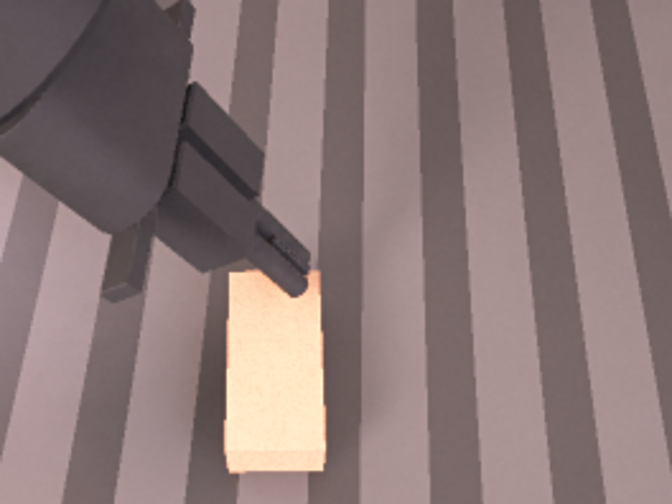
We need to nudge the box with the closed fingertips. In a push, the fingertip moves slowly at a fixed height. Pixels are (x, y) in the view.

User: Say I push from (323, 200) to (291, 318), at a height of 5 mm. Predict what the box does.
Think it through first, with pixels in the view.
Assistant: In the view, it goes mostly down.
The center of mass is at (275, 369). Projected to the push's height, it's at (275, 375).
The push's line passes through the center of mass.
Pushing down, through the center of mass, slides it with almost no turn.
Answer: It slides along with almost no turn.
